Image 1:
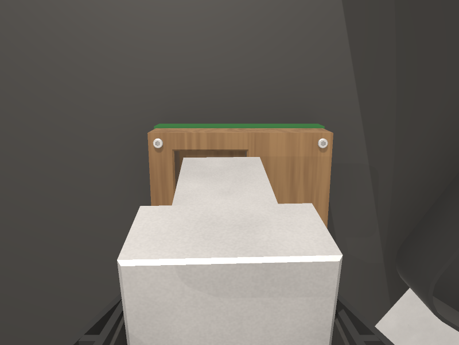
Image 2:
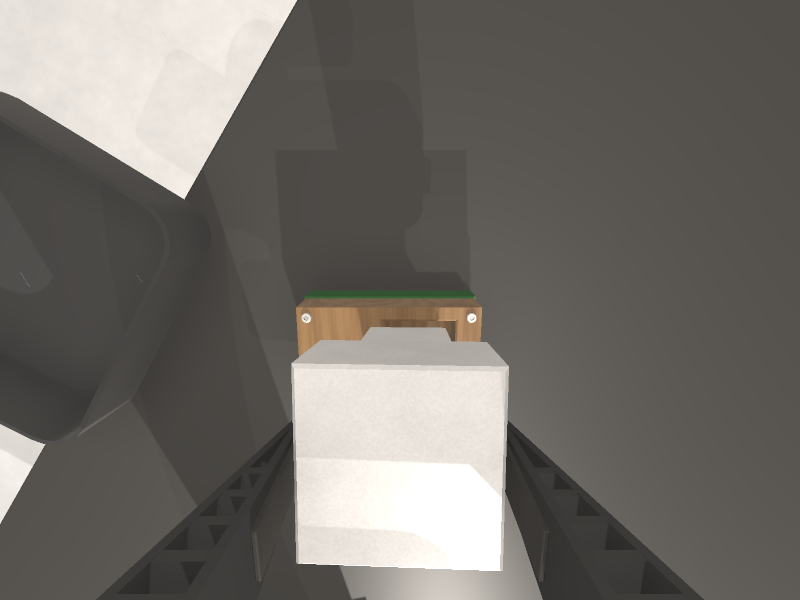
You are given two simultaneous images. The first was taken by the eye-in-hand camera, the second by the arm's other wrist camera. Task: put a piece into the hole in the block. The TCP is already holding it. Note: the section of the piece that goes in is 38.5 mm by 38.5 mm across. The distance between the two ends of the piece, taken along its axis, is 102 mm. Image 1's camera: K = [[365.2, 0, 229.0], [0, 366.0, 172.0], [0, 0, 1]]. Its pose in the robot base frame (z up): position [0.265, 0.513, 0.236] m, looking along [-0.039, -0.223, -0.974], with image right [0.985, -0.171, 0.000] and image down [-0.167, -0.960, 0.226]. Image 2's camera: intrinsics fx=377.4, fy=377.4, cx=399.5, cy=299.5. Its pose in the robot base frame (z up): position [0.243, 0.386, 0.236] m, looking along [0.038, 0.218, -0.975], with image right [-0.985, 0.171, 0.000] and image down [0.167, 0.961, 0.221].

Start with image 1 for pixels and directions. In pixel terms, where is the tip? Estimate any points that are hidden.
(221, 192)
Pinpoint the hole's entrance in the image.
(210, 186)
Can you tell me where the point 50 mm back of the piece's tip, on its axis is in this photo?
(224, 242)
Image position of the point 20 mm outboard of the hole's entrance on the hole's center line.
(208, 197)
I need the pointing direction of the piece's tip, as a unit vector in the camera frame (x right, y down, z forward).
[-0.04, -0.35, 0.94]
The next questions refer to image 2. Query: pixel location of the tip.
(407, 363)
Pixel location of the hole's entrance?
(418, 355)
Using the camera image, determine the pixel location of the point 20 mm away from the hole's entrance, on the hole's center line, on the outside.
(420, 370)
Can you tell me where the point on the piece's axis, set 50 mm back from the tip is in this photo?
(404, 397)
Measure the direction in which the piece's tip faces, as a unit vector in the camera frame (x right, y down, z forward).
[0.04, -0.09, 0.99]
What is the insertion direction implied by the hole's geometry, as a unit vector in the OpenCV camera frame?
[0.00, -0.22, 0.98]
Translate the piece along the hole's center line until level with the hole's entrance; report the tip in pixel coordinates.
(407, 355)
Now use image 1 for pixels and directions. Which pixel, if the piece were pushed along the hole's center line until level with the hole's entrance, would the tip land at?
(222, 186)
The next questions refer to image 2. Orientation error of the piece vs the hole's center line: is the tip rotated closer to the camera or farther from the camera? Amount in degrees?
farther, 7°
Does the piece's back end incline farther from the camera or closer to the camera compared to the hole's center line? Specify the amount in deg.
closer, 7°
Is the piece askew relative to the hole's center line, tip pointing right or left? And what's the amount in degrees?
right, 2°
